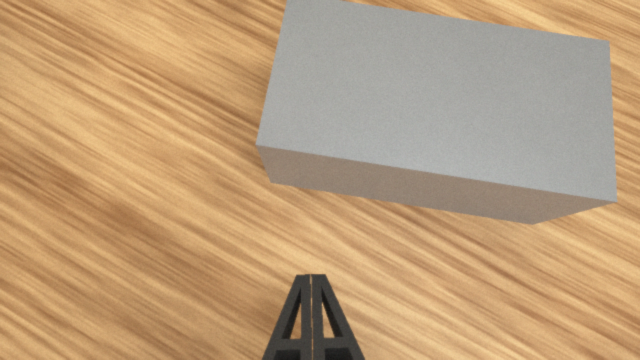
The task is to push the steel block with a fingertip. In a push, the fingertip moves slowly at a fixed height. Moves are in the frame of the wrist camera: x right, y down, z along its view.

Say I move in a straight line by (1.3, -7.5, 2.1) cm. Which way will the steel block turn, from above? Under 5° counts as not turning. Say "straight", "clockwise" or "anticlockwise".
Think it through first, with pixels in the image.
The push goes from (310, 280) to (349, 52).
In the image, it goes mostly up.
The center of mass is at (421, 119). Projected to the push's height, it's at (418, 124).
The push's line passes left of the center of mass.
Pushing up, left of the center of mass, turns it clockwise.
Answer: clockwise
